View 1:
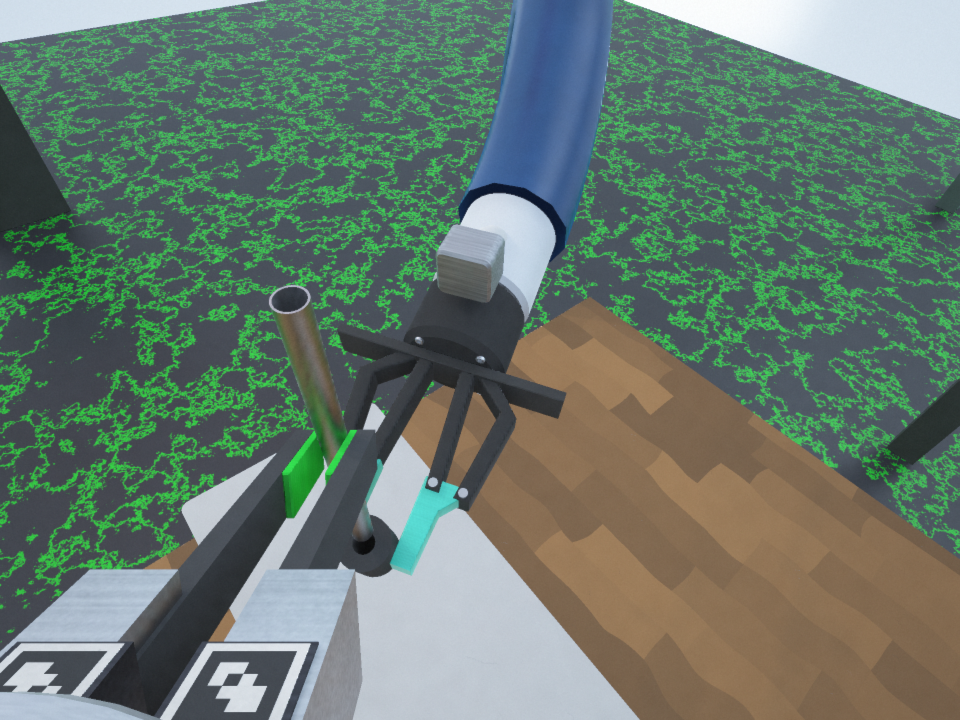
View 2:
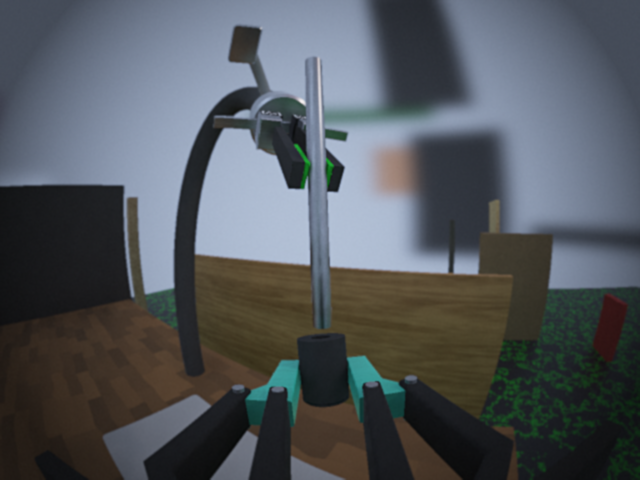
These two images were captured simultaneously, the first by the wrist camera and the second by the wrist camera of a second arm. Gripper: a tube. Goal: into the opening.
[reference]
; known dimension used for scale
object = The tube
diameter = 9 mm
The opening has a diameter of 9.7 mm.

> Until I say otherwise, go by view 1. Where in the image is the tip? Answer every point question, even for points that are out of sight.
x=362, y=531

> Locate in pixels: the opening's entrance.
x=363, y=542

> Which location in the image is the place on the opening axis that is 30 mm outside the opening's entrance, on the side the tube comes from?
x=349, y=533

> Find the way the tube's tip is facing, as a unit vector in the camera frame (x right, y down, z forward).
[-0.05, 0.62, 0.78]

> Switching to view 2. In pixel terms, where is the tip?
x=322, y=325

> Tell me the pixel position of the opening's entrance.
x=320, y=337

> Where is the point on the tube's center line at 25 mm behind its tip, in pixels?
x=320, y=273

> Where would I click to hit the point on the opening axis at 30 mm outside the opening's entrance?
x=315, y=276

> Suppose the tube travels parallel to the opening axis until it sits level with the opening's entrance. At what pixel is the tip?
x=323, y=338

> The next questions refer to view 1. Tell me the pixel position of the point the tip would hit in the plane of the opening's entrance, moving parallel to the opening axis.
x=365, y=533

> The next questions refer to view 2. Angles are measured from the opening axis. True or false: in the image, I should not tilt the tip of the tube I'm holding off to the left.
True

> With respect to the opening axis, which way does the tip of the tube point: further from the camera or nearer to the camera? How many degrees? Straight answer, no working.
13° further

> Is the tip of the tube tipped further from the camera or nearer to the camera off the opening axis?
Further

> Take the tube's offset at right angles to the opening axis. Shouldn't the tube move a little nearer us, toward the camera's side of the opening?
No

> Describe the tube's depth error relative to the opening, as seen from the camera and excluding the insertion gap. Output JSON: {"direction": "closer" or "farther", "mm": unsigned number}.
{"direction": "closer", "mm": 3.8}

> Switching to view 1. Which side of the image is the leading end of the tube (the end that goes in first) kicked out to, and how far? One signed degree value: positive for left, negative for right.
2°

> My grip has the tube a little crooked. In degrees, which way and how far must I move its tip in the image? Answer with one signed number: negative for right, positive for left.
-2°
